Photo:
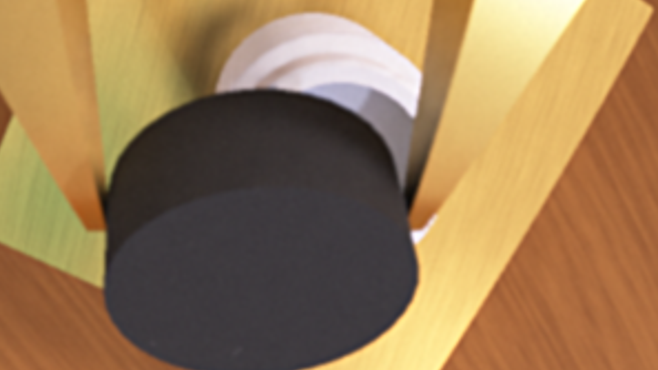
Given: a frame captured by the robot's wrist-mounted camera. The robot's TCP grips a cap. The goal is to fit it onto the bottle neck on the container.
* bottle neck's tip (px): [339, 173]
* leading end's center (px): [253, 197]
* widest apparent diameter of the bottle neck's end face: 215 px
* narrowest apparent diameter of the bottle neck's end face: 205 px
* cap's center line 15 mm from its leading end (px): [260, 264]
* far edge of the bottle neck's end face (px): [363, 270]
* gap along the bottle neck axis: 21.4 mm
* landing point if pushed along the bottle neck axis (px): [250, 165]
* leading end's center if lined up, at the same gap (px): [354, 205]
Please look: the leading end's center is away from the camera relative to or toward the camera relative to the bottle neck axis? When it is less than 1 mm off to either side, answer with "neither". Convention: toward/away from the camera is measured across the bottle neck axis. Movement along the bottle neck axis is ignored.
toward
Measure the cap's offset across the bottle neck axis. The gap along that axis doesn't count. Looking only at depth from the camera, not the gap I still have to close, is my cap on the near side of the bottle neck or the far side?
It's on the near side.
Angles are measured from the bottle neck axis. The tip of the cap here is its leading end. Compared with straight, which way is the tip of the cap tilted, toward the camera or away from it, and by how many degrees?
Toward the camera, 30°
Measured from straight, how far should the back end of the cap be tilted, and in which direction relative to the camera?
30°, toward the camera
